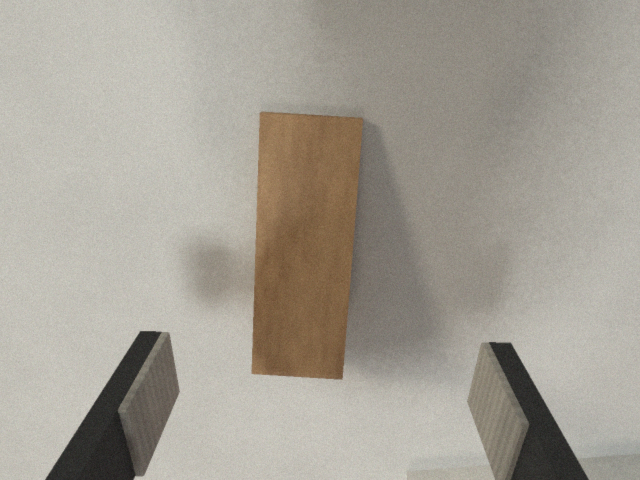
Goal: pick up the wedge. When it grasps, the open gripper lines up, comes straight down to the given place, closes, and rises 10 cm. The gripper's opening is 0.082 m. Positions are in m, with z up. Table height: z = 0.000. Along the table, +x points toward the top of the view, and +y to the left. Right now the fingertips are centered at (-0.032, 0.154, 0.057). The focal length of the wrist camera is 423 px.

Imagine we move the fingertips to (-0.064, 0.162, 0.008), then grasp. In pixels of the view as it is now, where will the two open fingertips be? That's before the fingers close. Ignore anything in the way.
(206, 339) and (404, 345)

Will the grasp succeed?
Yes.

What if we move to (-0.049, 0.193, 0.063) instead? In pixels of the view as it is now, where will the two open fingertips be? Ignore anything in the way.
(41, 422) and (330, 433)

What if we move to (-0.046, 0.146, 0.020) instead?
(235, 321) and (458, 328)
